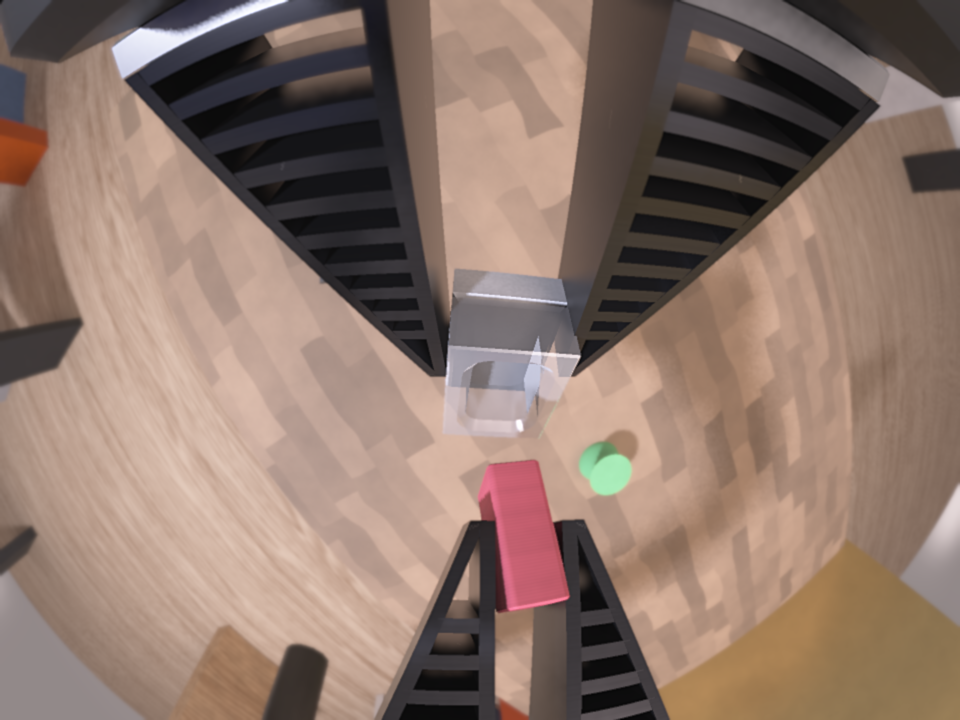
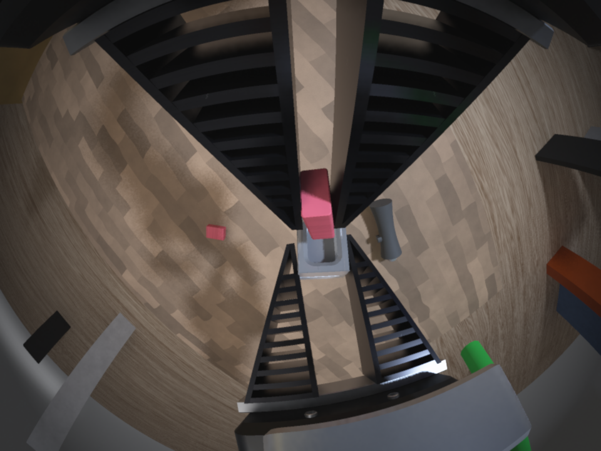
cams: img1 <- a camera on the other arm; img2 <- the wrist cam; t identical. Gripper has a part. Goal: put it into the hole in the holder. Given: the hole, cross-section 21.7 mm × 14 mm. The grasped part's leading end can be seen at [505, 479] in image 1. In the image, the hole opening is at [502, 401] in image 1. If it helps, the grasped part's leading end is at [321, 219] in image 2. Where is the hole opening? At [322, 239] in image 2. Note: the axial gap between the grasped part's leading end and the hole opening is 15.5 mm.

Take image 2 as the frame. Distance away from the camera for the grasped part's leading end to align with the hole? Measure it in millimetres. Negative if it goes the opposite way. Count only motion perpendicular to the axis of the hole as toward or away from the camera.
-3.5

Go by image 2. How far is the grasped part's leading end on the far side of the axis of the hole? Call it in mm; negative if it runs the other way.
+3.5

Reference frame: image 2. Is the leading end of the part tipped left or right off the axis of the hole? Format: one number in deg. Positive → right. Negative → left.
+7

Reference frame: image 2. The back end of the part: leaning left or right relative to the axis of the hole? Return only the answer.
left

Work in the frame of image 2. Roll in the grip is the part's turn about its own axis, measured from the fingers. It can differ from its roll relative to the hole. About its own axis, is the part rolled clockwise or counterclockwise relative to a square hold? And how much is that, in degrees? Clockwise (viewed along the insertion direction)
0 deg

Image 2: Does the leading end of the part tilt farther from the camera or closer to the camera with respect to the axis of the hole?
farther

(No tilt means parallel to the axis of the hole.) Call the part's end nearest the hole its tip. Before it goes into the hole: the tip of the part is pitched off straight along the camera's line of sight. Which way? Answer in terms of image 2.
Away from the lens
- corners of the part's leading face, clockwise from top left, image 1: [487, 462], [539, 457], [519, 491], [476, 496]
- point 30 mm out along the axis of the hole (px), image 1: [508, 548]
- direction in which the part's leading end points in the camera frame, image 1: [-0.15, -0.78, 0.61]
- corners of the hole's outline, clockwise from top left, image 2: [306, 218], [335, 217], [338, 261], [308, 262]
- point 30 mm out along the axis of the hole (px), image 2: [326, 213]
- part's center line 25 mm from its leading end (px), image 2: [314, 191]
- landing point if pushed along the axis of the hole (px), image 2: [320, 231]
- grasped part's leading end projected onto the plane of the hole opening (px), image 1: [502, 411]
